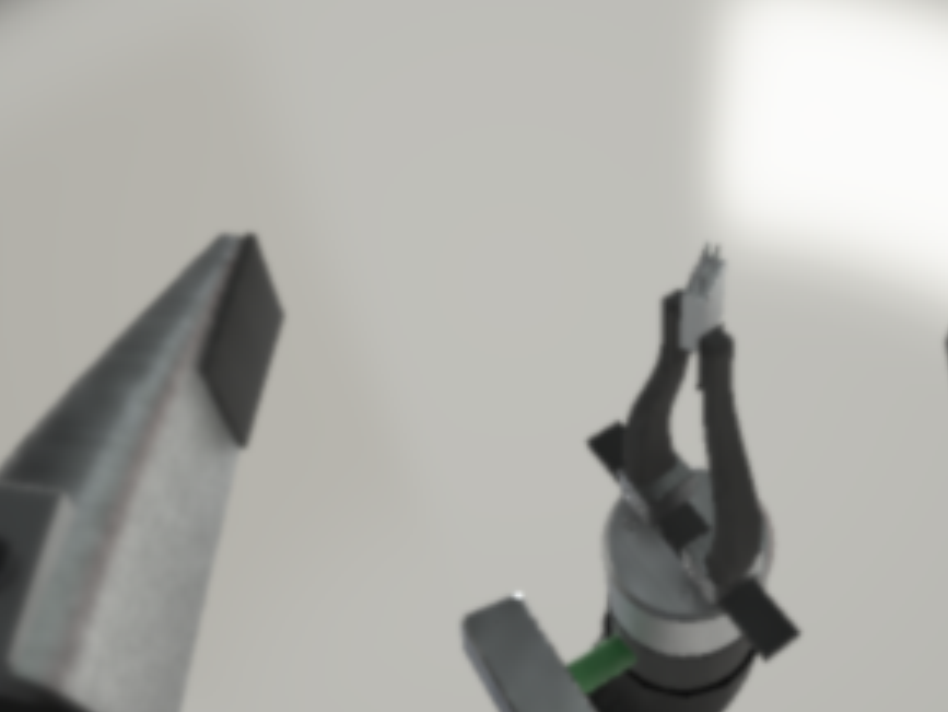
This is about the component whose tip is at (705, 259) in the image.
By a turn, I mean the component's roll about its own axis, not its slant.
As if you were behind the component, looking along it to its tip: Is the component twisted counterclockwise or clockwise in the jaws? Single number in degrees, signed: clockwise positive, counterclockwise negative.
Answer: 29.6
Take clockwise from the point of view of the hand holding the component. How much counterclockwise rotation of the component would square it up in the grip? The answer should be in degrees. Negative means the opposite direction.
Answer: 29.6
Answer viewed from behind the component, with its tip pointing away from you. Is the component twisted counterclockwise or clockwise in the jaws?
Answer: Clockwise
